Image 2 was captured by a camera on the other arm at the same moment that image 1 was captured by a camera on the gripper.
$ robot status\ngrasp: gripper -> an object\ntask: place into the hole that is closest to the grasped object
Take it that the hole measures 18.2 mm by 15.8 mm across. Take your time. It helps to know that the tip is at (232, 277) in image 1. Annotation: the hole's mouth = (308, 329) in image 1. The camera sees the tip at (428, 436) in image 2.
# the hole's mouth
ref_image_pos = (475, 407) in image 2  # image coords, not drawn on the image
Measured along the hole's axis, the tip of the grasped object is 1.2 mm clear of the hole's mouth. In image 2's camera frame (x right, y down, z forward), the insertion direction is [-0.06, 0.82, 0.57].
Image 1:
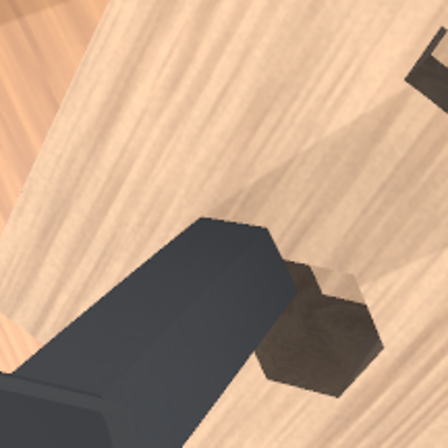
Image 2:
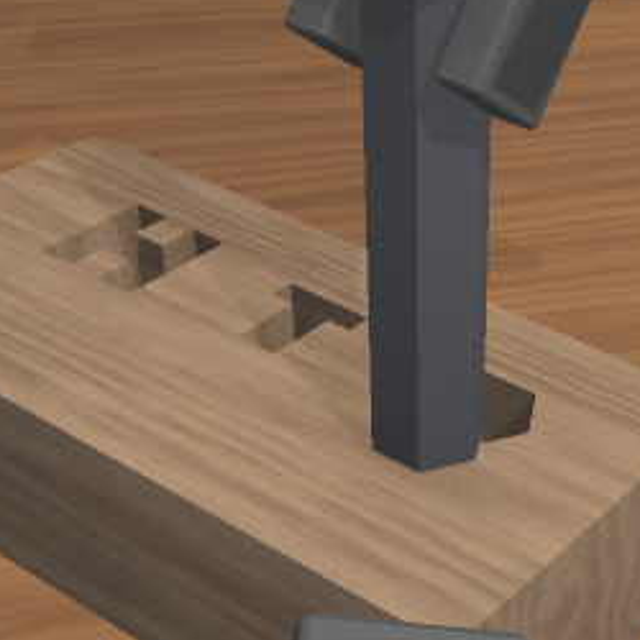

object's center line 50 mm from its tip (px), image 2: (428, 87)
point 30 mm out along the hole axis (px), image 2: (479, 216)
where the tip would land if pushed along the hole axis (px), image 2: (428, 444)
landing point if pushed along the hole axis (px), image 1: (235, 274)

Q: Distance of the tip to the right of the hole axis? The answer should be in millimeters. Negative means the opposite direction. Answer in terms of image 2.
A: -6.3

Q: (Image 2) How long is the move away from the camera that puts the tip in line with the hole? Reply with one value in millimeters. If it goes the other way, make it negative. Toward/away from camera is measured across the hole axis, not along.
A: +8.4

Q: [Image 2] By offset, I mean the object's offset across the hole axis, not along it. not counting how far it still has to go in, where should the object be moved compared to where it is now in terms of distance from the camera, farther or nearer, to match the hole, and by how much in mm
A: farther, 8.4 mm

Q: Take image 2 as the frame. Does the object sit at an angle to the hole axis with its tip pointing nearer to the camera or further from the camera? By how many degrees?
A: 0.0 degrees
